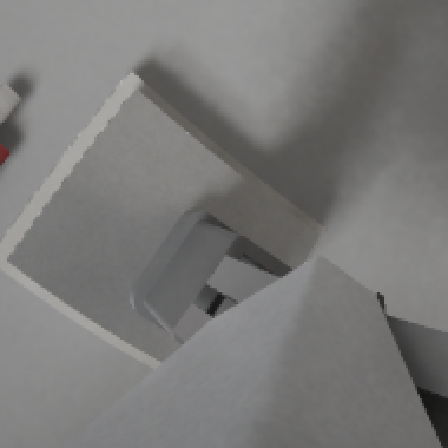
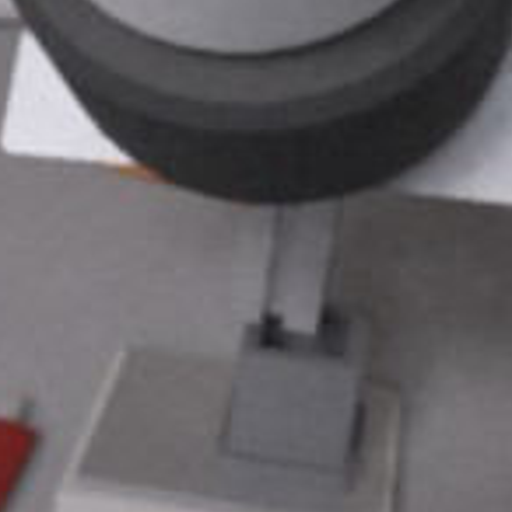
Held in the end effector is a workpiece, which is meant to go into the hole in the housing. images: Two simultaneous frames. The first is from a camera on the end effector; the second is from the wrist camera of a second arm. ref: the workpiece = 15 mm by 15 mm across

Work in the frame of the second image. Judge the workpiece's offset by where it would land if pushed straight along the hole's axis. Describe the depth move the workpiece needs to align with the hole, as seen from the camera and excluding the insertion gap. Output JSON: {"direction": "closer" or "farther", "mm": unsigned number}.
{"direction": "farther", "mm": 1.7}

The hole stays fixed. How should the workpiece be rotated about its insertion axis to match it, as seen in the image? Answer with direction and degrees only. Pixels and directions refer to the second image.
counterclockwise 2.7 degrees

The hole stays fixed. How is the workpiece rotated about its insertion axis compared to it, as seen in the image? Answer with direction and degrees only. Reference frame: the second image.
clockwise 2.7 degrees

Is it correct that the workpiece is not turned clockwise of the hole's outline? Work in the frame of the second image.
No

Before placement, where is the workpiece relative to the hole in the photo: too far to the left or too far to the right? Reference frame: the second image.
It's too far to the left.
